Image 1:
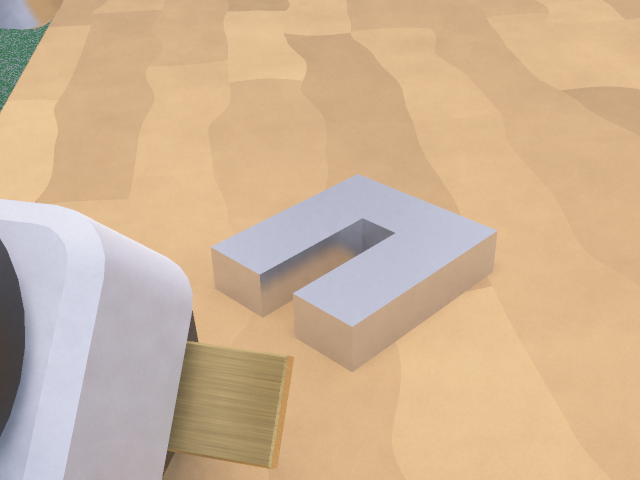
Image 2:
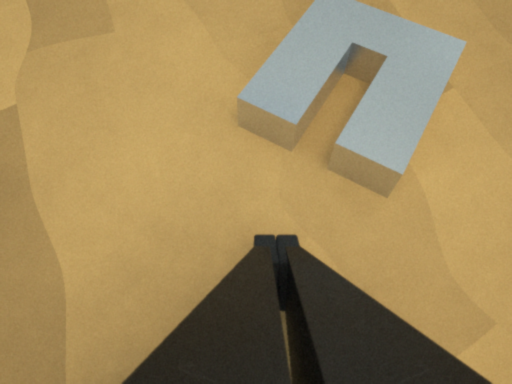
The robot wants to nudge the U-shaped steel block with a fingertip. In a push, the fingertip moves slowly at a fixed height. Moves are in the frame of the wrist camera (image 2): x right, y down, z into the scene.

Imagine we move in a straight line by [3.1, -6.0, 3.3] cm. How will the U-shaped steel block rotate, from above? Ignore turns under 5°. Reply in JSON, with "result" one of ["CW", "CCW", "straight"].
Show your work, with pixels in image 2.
The push goes from [275, 256] to [342, 107].
In image 2, it goes mostly up.
The center of mass is at [355, 80].
The push's line passes through the center of mass.
Pushing up, through the center of mass, slides it with almost no turn.
Answer: {"result": "straight"}

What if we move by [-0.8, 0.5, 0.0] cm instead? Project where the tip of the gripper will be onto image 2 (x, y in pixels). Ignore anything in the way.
[251, 271]

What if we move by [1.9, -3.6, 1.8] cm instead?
[320, 158]

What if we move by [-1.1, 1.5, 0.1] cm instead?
[244, 297]
